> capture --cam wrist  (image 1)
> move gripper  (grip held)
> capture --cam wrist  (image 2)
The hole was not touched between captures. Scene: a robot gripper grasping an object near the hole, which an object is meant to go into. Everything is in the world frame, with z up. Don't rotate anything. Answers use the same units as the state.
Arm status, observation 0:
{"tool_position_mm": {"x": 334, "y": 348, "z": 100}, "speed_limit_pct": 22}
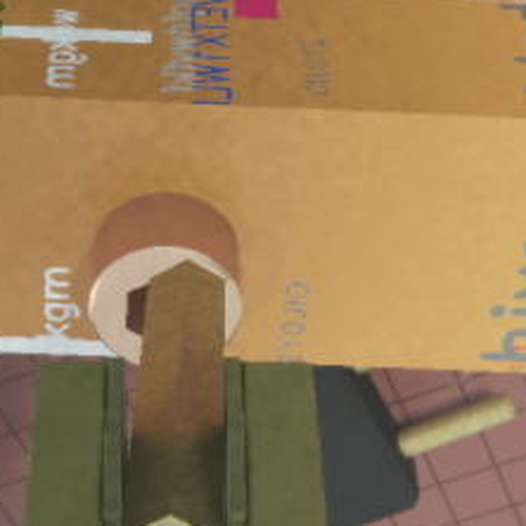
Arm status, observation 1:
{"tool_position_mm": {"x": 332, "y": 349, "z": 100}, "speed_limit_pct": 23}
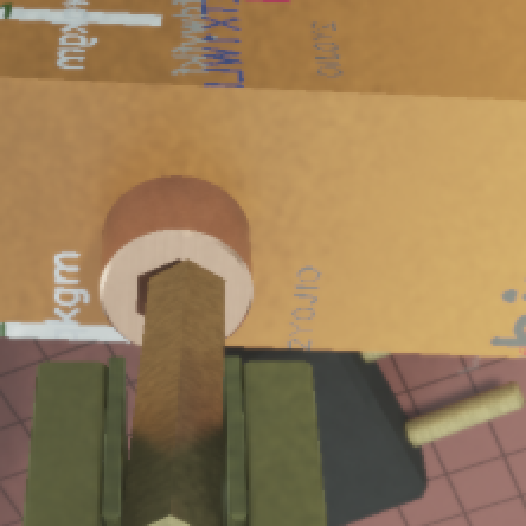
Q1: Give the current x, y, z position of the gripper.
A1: {"x": 332, "y": 349, "z": 100}

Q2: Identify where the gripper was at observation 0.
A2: {"x": 334, "y": 348, "z": 100}
